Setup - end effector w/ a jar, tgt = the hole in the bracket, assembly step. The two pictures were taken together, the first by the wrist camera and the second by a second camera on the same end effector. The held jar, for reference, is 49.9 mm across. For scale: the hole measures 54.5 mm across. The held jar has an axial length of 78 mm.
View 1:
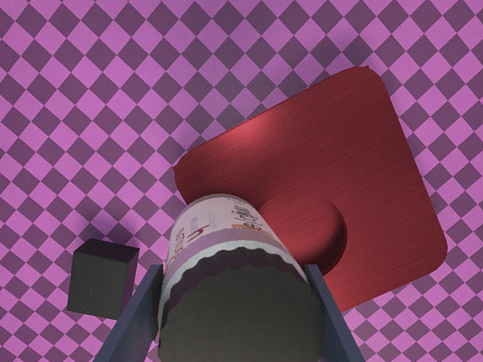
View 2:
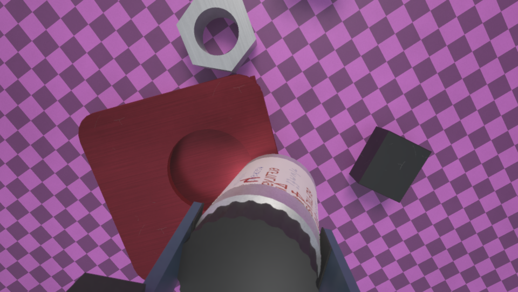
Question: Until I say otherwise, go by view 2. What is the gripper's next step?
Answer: Tilt the jar's back end 10° to the right, pivoting on its leading end. Shift the jar 0.0426 m to the left. Then slide it straight in.
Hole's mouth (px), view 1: (297,239)
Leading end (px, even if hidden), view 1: (218,238)
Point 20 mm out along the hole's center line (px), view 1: (305,255)
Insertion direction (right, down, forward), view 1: [0.00, -0.21, 0.98]
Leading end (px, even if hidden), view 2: (275,192)
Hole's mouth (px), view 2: (210,171)
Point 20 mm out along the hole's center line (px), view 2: (202,183)
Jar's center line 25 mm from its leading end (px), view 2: (269,210)
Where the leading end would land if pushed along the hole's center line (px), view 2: (275,189)
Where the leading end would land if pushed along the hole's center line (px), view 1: (219,235)

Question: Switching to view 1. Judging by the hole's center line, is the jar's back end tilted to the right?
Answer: Yes

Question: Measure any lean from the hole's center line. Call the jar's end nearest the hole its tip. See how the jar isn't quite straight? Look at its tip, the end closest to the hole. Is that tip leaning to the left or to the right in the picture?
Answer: Left
